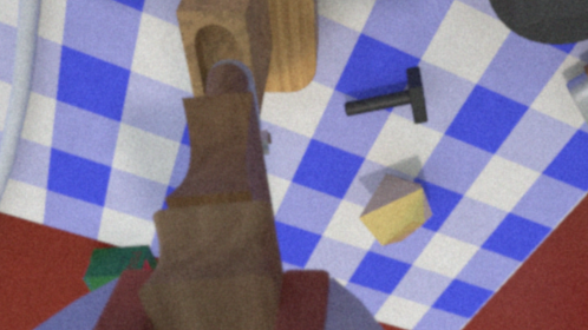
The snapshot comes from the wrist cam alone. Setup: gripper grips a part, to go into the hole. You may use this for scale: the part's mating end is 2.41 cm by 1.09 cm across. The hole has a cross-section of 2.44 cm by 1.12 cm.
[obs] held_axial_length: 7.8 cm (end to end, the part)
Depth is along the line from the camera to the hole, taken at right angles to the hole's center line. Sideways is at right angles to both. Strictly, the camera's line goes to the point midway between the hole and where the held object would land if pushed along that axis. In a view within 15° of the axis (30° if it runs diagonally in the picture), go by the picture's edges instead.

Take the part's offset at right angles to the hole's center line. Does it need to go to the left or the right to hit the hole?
left
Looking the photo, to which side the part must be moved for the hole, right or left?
Left
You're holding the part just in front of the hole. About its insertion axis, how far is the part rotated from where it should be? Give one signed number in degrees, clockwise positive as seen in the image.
-2°
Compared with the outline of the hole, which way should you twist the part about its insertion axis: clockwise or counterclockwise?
Twist it clockwise.
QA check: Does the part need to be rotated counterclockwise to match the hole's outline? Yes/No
No
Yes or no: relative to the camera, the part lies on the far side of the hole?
Yes
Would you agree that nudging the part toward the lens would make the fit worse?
No
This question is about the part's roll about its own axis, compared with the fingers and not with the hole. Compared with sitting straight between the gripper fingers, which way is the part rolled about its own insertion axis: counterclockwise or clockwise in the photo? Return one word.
counterclockwise
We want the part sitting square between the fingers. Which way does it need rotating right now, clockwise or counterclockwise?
It needs rotating clockwise, by 2°.
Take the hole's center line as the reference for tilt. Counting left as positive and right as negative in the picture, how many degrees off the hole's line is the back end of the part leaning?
-5°
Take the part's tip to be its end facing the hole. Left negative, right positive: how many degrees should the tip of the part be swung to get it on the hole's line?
5°
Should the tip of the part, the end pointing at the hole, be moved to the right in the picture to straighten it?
Yes
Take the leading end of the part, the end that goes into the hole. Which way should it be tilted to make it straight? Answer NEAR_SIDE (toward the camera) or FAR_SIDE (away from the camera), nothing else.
NEAR_SIDE
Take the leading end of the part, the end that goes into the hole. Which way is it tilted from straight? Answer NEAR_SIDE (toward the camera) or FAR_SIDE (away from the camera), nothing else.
FAR_SIDE
